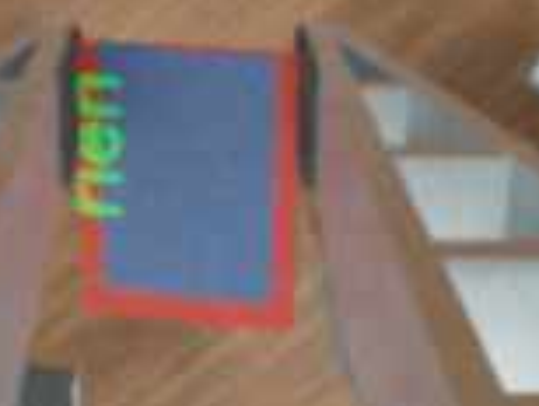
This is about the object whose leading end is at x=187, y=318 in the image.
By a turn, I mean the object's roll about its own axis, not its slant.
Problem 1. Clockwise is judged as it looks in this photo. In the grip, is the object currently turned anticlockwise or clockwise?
clockwise

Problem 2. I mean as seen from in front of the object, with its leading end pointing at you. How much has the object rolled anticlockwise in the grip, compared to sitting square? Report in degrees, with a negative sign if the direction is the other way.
13

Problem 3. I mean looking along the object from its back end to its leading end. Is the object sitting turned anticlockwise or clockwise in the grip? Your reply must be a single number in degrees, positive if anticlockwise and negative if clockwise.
-13

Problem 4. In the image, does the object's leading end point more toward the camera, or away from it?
away
